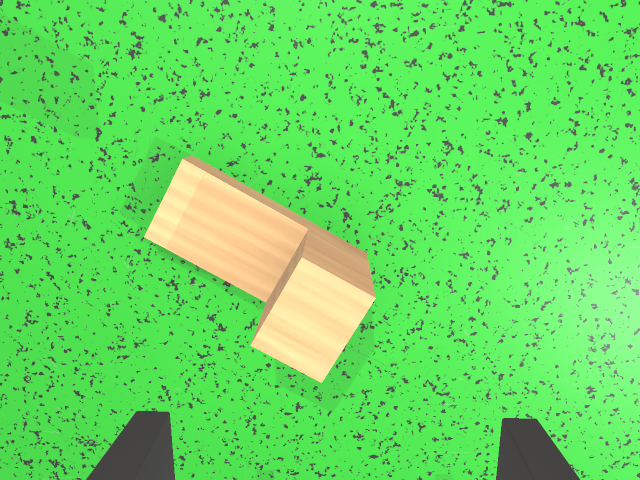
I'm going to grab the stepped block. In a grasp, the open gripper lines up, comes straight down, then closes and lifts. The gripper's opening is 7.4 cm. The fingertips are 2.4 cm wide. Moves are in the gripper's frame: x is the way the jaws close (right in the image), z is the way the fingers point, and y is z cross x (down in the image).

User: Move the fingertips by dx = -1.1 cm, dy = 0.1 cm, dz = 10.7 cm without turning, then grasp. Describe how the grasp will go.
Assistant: It's held firmly, and lifts cleanly.
